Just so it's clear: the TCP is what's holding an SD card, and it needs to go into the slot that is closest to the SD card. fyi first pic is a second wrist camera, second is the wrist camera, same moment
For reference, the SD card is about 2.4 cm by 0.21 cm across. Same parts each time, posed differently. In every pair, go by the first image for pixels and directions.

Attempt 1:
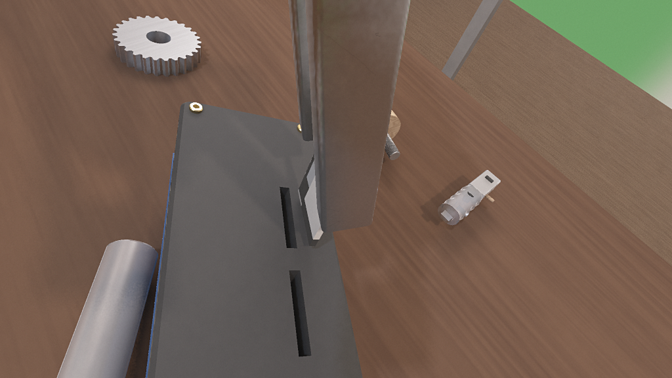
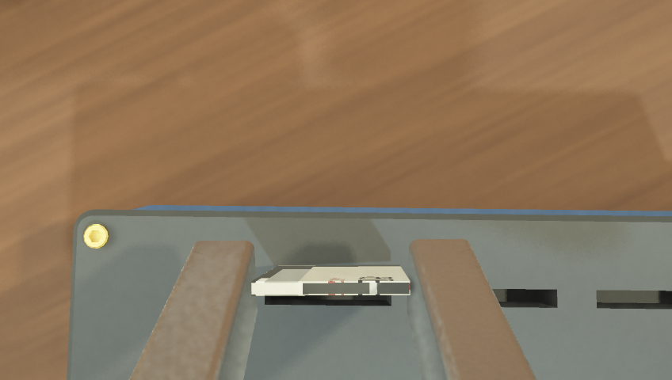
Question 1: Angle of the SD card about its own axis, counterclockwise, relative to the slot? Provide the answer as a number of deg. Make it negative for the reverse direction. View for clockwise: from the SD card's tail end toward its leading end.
+1
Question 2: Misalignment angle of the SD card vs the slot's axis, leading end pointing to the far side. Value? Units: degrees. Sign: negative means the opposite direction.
-1
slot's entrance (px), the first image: [287, 215]

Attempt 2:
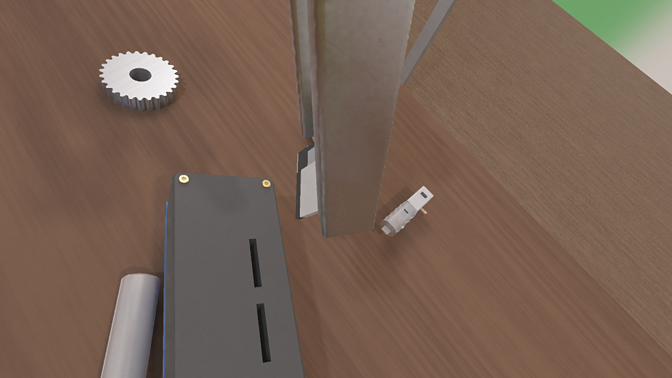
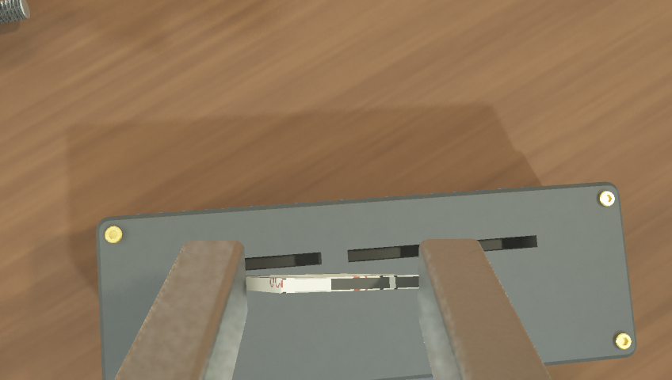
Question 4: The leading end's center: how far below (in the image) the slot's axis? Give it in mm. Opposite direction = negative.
-0.5
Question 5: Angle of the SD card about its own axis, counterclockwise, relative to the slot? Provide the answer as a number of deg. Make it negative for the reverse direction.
-4
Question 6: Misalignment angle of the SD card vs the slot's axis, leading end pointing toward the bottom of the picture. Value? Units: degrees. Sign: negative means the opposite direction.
-20
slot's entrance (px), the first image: [255, 262]

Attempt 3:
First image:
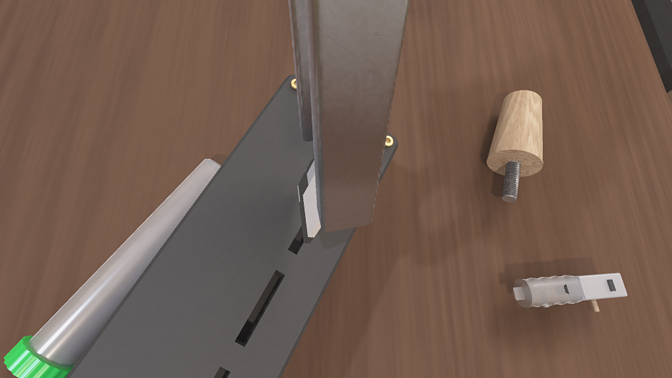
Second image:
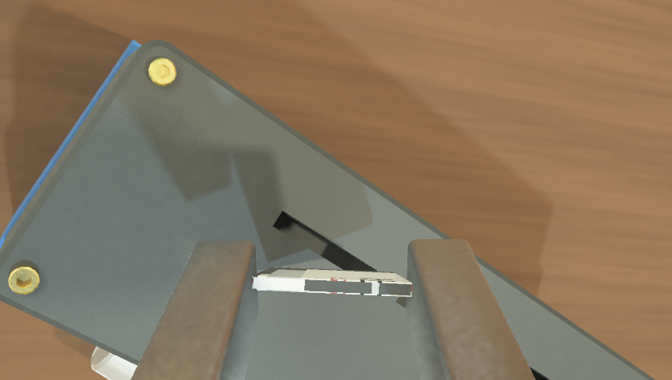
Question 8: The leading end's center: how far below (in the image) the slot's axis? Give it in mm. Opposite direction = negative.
-1.2
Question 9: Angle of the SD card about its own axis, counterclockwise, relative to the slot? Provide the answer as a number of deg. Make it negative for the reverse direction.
+29
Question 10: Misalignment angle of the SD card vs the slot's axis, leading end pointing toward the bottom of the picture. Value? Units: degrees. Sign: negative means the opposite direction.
+22
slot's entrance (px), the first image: [309, 221]

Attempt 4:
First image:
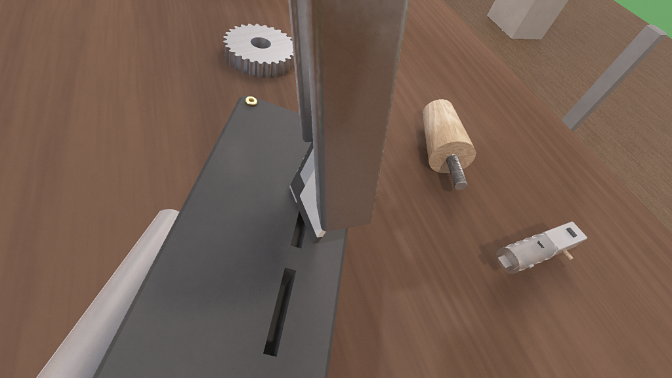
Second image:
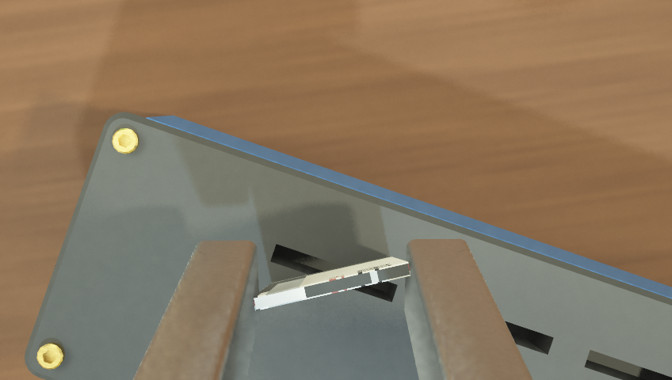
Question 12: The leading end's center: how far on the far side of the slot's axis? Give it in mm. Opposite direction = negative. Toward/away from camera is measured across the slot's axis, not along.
+0.3
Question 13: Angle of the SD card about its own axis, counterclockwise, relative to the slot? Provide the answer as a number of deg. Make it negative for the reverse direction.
+31
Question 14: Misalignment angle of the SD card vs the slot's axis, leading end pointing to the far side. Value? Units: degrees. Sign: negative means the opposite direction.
-5
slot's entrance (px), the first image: [303, 215]

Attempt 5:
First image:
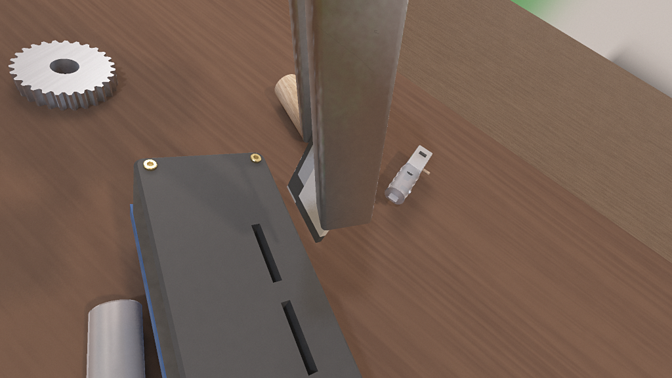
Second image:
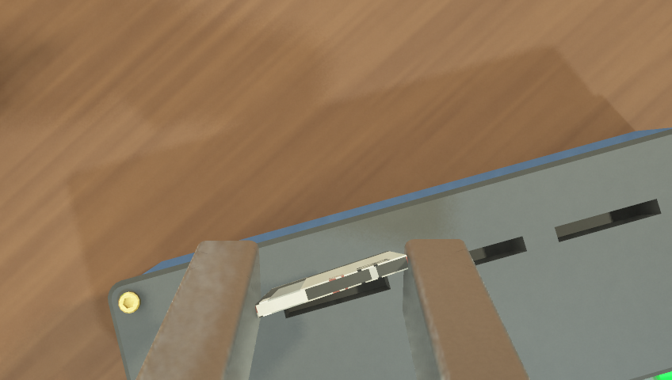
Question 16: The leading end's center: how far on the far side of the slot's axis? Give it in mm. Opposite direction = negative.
+4.2
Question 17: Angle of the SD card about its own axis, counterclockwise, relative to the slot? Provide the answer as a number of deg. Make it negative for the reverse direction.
+3
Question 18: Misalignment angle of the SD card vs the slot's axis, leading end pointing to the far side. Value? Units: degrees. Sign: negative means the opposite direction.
0
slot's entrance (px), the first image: [266, 251]
